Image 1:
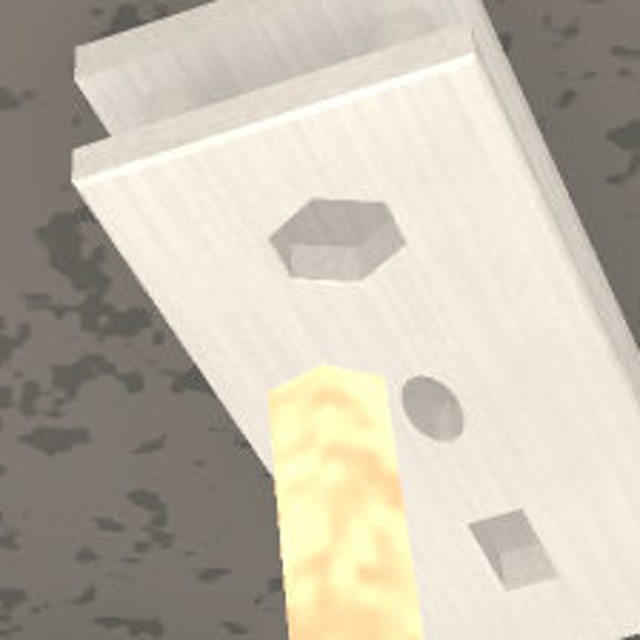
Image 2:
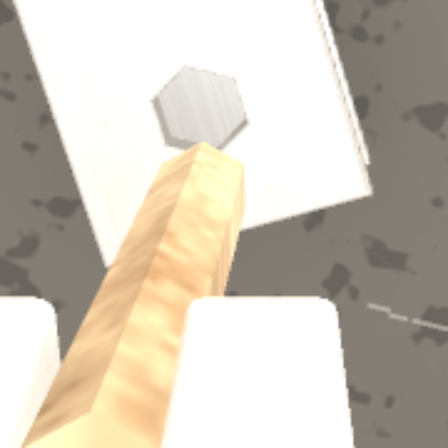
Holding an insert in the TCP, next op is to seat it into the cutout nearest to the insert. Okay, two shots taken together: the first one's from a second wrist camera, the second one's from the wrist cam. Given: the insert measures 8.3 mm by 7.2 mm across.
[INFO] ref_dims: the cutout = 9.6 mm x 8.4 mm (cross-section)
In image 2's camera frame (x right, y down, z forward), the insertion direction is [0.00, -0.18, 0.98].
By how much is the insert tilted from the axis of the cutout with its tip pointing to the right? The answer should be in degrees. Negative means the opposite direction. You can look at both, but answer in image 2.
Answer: 1
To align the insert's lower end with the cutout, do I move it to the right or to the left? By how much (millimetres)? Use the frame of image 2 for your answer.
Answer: Left, 2.6 mm
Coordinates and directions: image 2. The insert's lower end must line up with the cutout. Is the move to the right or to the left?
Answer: Left
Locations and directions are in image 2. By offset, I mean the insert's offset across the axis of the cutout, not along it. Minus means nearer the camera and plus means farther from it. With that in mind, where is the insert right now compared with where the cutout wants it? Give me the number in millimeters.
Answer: +1.7 mm
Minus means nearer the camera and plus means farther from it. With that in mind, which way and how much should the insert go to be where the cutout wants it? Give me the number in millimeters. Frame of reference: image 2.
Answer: -1.7 mm
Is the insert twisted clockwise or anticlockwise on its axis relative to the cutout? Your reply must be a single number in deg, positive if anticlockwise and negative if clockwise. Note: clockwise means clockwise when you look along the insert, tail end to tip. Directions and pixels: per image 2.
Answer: -16
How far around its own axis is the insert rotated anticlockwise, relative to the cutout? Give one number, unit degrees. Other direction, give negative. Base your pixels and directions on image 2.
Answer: -16
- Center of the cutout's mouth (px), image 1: x=338, y=243
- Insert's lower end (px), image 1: x=328, y=404
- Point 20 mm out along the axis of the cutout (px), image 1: x=372, y=523
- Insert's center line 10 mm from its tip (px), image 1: x=347, y=565
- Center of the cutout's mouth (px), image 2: x=199, y=112
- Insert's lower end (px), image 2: x=203, y=186
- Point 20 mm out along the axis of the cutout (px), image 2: x=171, y=187
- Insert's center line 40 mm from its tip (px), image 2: x=108, y=446
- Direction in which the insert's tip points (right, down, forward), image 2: [0.01, -0.16, 0.99]
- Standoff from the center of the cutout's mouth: 13.6 mm
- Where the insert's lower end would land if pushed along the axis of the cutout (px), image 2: x=219, y=136
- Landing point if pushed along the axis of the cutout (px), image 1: x=308, y=223
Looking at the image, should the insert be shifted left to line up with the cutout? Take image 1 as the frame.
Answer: No
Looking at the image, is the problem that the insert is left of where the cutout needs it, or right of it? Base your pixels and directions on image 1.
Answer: It's left of it.
